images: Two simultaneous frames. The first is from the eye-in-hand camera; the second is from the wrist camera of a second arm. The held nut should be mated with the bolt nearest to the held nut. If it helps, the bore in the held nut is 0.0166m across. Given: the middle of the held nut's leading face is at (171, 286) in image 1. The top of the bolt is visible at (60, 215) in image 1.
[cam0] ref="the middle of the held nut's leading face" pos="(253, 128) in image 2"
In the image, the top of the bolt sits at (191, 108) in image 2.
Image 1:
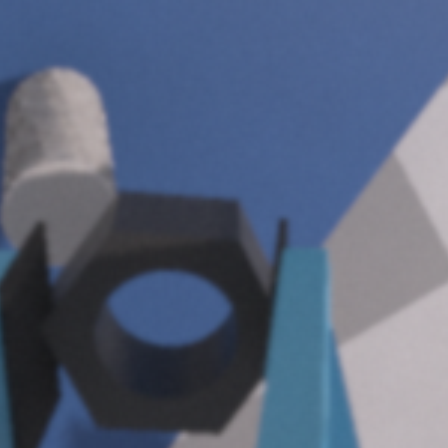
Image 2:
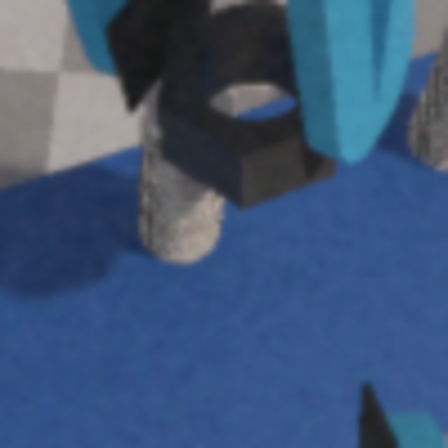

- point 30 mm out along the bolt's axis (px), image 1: (65, 321)
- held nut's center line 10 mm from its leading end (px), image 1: (168, 322)
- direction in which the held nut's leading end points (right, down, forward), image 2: [0.11, 0.50, 0.86]
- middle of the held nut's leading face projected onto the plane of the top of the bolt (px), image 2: (245, 171)
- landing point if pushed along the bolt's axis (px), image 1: (161, 243)

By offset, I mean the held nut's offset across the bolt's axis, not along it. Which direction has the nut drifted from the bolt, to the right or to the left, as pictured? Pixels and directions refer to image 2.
It has drifted to the right.

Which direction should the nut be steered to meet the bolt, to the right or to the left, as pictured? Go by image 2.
It should be steered to the left.

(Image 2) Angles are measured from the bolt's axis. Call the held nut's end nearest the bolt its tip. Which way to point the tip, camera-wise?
Away from the camera.

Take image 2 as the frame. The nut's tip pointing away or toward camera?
toward

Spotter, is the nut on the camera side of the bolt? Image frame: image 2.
Yes

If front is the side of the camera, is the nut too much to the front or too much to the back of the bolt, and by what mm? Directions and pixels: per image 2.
Too much to the front, 10.2 mm.

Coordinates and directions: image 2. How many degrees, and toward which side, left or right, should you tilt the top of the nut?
6.3 degrees, right

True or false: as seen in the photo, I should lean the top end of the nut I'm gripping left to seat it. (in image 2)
False
